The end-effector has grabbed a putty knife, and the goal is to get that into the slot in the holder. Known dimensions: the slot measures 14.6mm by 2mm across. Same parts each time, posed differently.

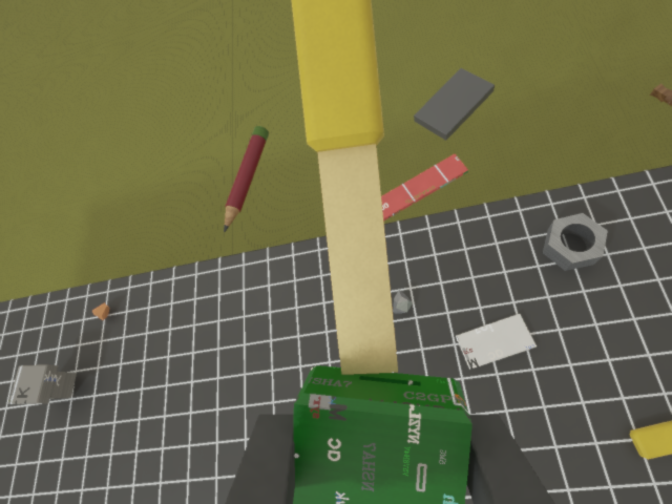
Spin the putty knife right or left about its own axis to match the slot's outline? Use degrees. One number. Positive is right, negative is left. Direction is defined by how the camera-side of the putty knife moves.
0
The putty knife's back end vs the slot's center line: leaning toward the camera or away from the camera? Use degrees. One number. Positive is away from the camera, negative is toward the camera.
+5
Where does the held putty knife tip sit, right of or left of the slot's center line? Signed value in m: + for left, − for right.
+0.0049
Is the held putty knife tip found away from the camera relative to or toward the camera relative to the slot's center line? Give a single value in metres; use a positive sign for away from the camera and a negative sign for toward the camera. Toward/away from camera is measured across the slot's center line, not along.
+0.0008
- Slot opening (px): (389, 380)
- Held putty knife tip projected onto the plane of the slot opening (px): (369, 377)
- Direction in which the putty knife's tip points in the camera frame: [0.10, 0.99, 0.06]
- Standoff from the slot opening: 0.0012 m

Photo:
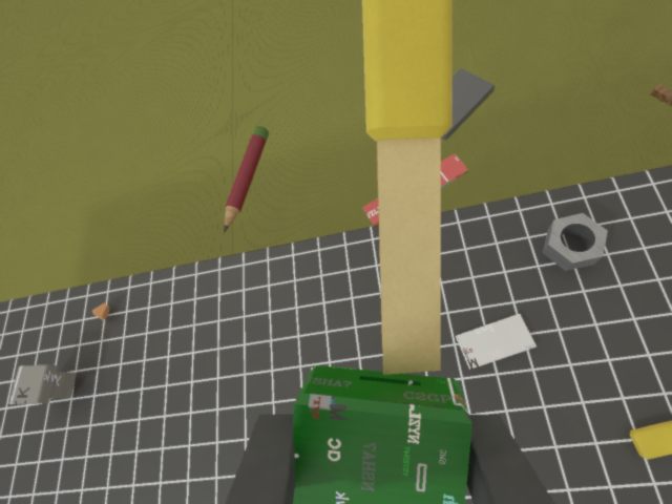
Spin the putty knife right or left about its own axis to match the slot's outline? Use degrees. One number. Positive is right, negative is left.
-12
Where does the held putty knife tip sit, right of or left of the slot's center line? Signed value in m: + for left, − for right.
-0.0051
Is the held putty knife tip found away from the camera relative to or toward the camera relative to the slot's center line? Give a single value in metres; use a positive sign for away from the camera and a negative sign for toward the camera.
+0.0011
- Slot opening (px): (389, 380)
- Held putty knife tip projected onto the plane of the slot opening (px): (411, 380)
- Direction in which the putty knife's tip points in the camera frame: [0.04, 0.99, 0.16]
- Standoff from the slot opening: 0.0023 m

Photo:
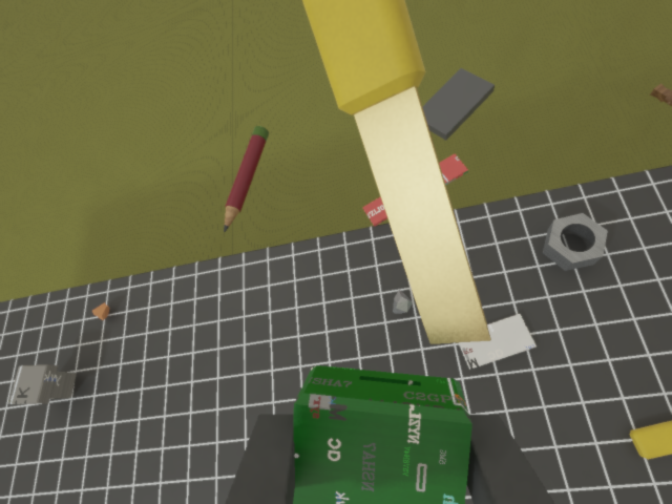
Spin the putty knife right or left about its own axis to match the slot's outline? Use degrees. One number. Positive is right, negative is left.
+23
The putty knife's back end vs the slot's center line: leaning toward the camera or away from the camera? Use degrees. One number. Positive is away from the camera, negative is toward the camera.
-6
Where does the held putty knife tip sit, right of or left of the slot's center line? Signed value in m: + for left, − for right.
-0.0152
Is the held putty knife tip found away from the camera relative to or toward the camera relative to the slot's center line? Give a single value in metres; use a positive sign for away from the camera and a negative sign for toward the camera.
-0.0010
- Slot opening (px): (389, 380)
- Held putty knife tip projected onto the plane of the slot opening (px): (455, 392)
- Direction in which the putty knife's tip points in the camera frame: [0.33, 0.93, 0.17]
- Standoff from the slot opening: 0.0122 m

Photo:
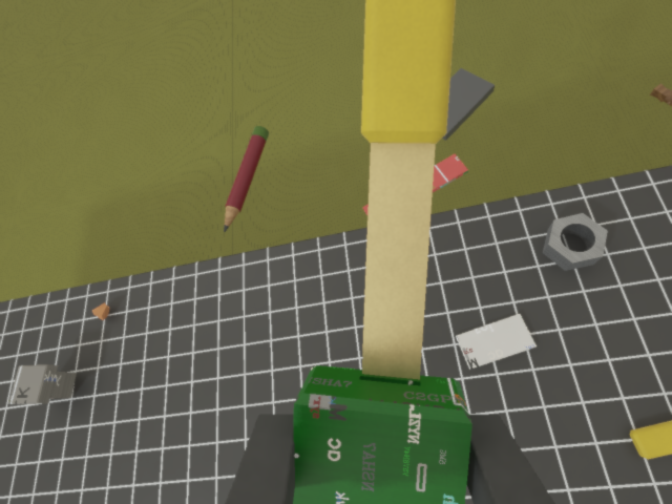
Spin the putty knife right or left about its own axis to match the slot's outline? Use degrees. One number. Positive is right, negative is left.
0
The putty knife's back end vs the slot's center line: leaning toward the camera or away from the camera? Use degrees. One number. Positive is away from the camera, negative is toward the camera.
0
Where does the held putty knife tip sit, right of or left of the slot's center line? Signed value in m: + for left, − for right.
-0.0001
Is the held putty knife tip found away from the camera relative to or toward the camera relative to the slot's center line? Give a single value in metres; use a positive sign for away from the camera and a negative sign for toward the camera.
+0.0002
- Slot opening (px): (389, 380)
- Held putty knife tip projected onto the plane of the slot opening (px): (390, 380)
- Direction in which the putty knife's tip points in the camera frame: [-0.03, 0.99, 0.17]
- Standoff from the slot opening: 0.0011 m

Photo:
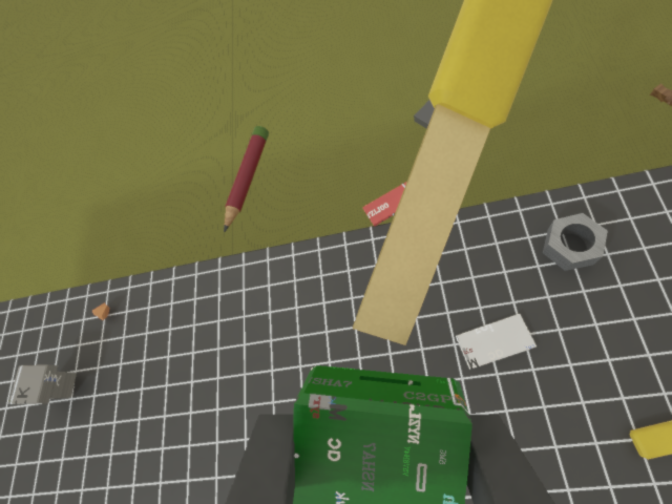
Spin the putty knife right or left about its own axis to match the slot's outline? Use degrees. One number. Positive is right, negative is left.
-18
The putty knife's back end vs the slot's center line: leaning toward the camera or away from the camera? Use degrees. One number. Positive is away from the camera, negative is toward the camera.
+8
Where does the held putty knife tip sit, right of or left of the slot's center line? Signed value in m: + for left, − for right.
+0.0030
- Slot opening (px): (389, 380)
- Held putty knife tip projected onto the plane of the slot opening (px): (377, 380)
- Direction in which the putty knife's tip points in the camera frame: [-0.35, 0.94, 0.06]
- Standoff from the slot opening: 0.0111 m

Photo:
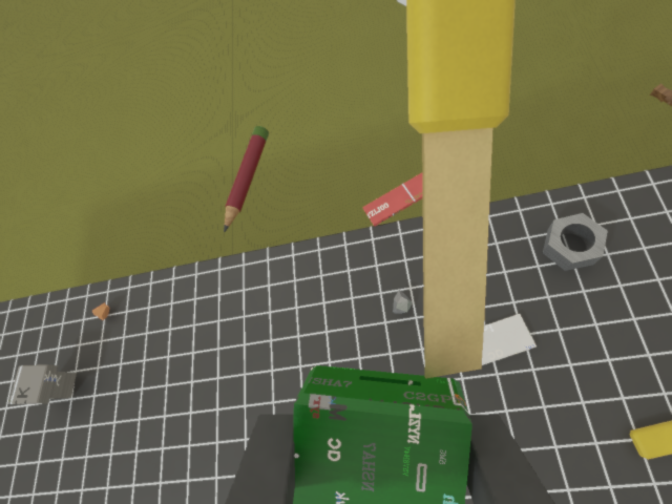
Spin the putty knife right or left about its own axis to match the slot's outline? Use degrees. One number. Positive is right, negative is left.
-18
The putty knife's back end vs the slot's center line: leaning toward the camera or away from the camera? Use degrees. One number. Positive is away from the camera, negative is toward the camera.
-9
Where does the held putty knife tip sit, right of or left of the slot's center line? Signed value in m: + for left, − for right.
-0.0145
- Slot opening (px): (389, 380)
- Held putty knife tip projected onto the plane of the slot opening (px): (452, 387)
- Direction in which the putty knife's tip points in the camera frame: [0.07, 0.95, 0.31]
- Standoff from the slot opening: 0.0036 m

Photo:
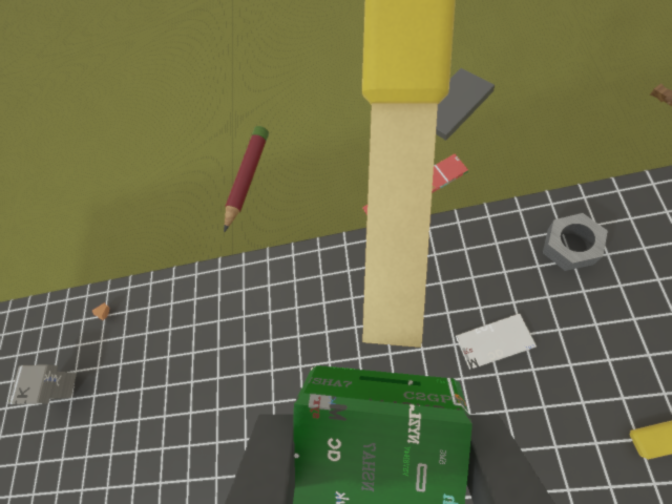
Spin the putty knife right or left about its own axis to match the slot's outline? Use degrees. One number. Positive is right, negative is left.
0
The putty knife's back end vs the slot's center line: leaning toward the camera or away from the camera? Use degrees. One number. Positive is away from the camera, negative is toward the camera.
0
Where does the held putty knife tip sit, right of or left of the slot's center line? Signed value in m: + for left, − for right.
0.0000
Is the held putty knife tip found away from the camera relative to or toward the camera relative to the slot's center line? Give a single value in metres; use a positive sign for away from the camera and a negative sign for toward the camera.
0.0000
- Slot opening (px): (389, 380)
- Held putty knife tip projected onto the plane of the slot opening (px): (389, 380)
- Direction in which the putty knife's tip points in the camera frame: [-0.03, 0.99, 0.17]
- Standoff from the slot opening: 0.0093 m

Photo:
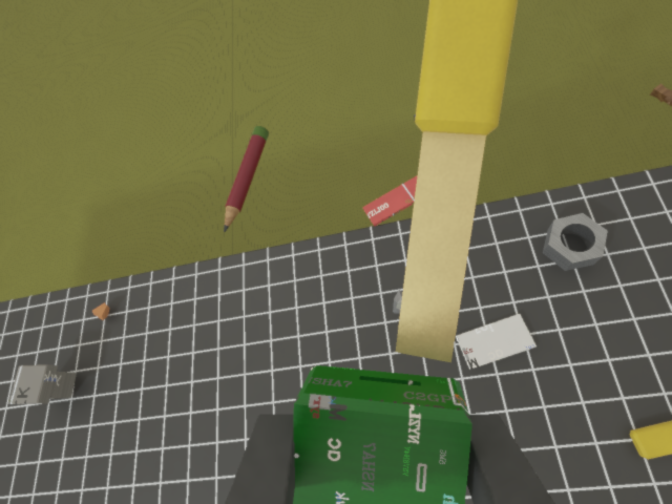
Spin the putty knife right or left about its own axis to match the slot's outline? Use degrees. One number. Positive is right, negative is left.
+5
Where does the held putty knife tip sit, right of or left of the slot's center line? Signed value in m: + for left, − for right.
-0.0076
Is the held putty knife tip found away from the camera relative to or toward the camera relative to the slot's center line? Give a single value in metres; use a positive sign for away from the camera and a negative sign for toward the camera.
+0.0063
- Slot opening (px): (389, 380)
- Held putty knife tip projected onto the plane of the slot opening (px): (421, 372)
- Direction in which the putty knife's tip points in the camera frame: [-0.09, 0.98, 0.17]
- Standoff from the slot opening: 0.0042 m
